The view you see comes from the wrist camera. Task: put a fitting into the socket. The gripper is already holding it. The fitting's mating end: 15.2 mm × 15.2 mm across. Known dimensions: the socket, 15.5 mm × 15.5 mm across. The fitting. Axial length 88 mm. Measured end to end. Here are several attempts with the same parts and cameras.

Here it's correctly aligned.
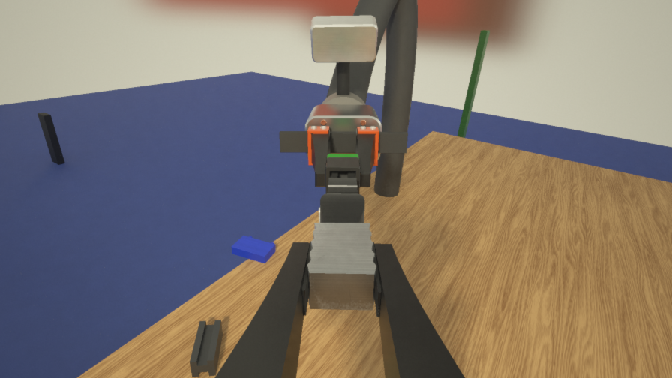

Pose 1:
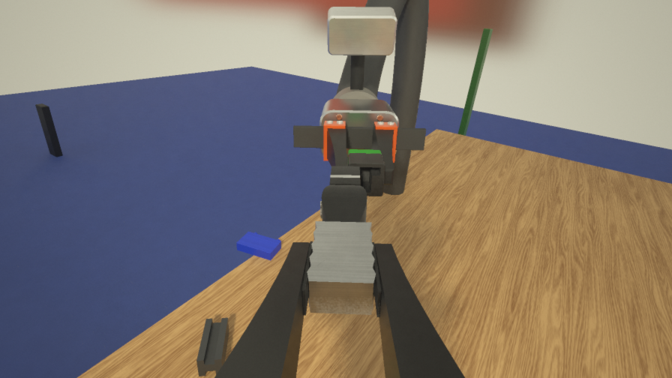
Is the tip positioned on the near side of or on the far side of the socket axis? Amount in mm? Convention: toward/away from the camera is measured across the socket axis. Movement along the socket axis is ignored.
near side, 4 mm
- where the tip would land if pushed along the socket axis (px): [345, 175]
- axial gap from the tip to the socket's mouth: 4 mm

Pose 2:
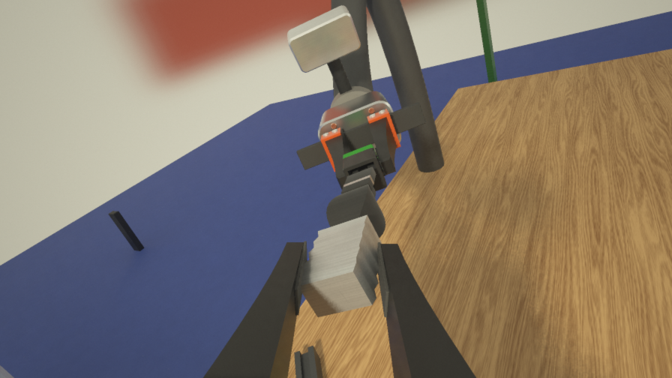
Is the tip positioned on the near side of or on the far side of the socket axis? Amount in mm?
0 mm
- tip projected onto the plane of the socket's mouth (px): [365, 178]
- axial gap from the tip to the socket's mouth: 7 mm

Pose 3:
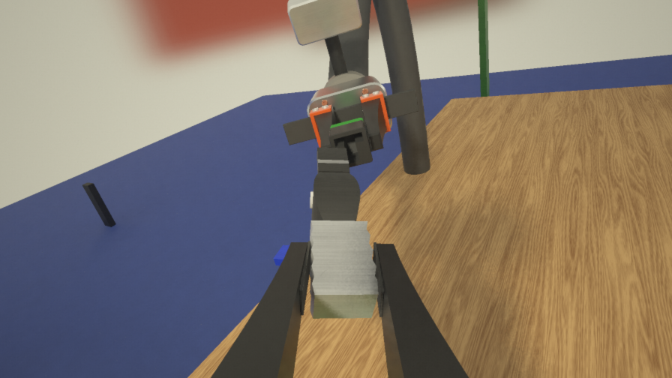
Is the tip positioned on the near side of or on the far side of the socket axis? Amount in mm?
far side, 4 mm
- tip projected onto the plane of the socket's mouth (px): [330, 156]
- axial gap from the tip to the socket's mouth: 5 mm
